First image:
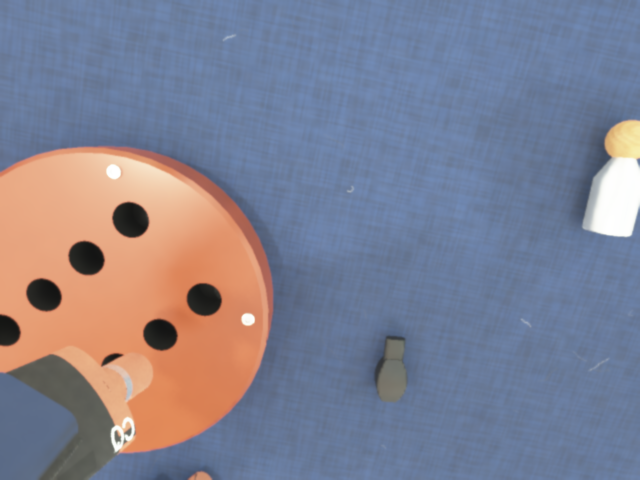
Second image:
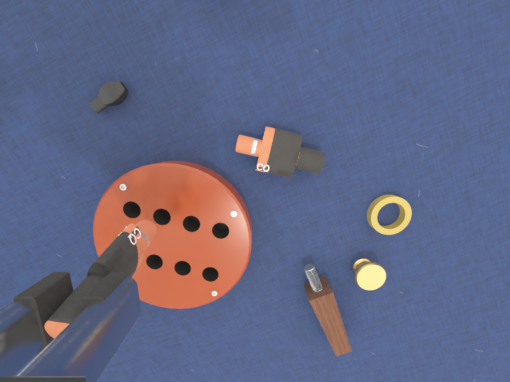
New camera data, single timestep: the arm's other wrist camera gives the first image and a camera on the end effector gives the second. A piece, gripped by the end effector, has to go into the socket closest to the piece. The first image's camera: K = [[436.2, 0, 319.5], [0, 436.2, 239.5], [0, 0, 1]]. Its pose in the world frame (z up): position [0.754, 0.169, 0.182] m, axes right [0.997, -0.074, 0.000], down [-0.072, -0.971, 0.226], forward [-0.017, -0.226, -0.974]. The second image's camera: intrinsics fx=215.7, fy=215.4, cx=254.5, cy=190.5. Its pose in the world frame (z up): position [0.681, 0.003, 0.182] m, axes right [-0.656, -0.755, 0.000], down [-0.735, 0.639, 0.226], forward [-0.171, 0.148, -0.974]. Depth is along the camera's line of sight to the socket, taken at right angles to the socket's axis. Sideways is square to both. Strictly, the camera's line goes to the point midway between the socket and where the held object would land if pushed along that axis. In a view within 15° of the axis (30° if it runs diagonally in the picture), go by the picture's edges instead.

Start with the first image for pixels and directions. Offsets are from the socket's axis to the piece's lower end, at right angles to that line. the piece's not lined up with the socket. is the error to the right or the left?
to the right
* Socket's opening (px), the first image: [160, 334]
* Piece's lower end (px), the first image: [136, 371]
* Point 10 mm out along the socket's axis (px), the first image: [150, 346]
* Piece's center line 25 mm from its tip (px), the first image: [83, 403]
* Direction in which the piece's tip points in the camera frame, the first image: [0.19, -0.07, 0.98]
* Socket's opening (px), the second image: [161, 217]
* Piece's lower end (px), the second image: [147, 228]
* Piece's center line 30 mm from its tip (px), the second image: [122, 261]
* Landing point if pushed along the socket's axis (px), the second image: [162, 215]
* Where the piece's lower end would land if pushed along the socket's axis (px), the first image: [161, 338]
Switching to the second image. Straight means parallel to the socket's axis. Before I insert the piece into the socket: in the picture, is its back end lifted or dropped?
Dropped
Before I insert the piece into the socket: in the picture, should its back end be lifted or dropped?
Lifted
